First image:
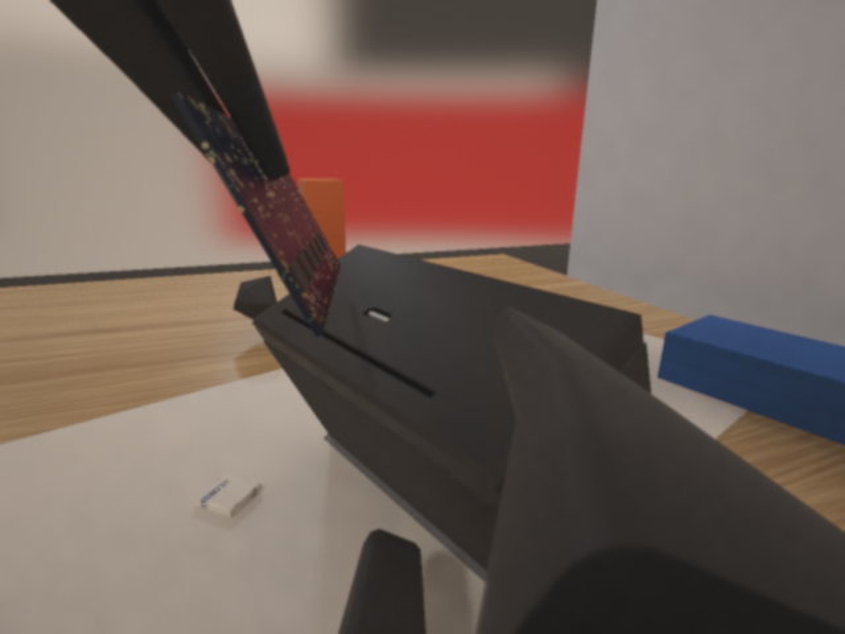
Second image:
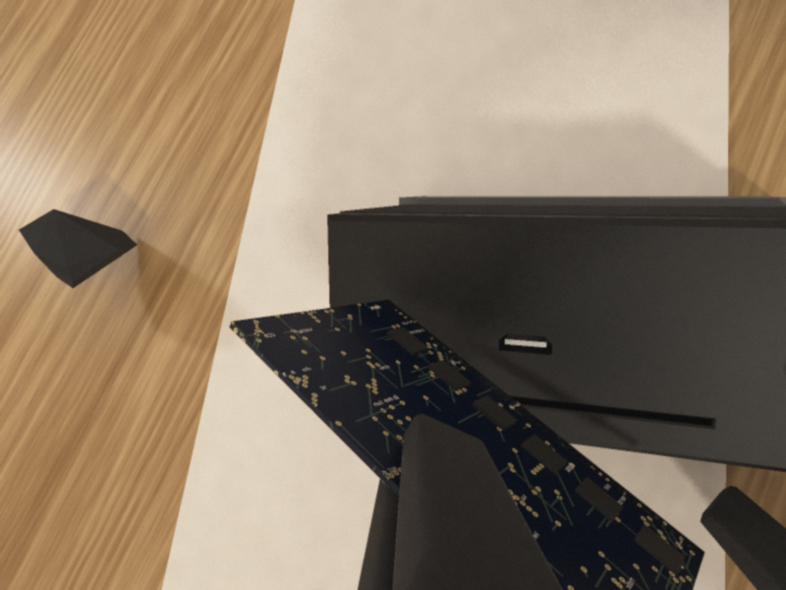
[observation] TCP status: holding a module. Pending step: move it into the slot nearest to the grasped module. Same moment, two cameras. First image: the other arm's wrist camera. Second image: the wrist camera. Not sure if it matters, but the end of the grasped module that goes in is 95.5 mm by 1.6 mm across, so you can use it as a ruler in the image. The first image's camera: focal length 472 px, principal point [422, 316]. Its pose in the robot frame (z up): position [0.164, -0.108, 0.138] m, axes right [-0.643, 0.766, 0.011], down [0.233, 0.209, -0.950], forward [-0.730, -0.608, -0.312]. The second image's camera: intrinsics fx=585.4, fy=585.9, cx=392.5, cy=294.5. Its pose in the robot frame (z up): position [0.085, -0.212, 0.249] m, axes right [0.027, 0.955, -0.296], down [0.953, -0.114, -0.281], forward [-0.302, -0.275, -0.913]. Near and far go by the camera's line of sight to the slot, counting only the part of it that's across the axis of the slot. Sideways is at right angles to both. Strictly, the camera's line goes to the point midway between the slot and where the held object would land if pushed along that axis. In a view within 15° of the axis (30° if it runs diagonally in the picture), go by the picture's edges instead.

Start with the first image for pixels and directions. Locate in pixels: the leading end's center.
[332, 290]
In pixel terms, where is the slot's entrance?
[342, 343]
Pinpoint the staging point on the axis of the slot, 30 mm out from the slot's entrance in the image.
[301, 272]
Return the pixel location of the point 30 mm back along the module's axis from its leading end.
[284, 206]
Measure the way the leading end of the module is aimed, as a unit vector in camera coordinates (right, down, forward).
[0.44, 0.85, 0.30]
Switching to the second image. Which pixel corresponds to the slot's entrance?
[522, 402]
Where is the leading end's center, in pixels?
[522, 409]
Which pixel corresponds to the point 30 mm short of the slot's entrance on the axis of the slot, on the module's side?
[507, 446]
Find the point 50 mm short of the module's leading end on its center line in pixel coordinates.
[412, 474]
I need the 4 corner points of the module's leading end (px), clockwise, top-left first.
[395, 304], [694, 542], [689, 547], [392, 308]
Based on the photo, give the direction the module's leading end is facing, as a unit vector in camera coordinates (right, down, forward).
[0.57, -0.07, 0.82]
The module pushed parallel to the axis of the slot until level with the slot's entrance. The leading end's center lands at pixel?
[531, 384]
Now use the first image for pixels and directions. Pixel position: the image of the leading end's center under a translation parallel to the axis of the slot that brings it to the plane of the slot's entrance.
[357, 335]
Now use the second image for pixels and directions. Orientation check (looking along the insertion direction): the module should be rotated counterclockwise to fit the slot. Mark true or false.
True
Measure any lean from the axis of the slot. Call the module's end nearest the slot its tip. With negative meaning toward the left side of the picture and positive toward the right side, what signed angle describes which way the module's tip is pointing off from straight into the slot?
+17°
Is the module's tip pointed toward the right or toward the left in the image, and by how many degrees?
Toward the right, 17°
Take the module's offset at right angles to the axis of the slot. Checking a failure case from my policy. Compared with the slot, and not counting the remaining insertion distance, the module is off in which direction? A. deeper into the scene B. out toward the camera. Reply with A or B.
B
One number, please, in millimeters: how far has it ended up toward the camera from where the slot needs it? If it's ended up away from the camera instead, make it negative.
+6 mm
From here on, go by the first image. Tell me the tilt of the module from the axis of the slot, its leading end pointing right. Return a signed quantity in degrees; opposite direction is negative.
1
